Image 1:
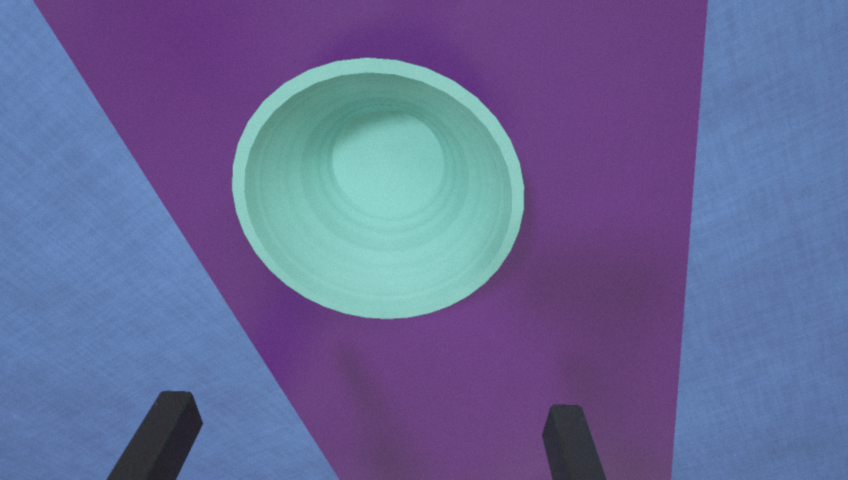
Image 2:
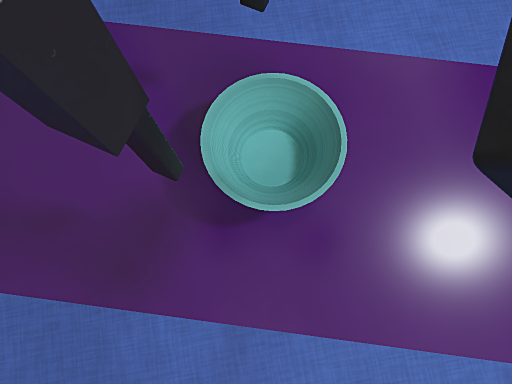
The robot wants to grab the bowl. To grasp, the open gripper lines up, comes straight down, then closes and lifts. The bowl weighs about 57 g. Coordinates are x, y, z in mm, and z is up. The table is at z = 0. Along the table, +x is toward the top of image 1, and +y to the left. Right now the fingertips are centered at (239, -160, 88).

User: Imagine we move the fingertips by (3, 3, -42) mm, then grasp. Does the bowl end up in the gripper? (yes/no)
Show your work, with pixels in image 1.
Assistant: Open fingertips: (244, 294) and (510, 304)
Their height above the table: 46 mm
Way in: clear.
Between the pads: nothing. They close 6 mm short of it.
Answer: no
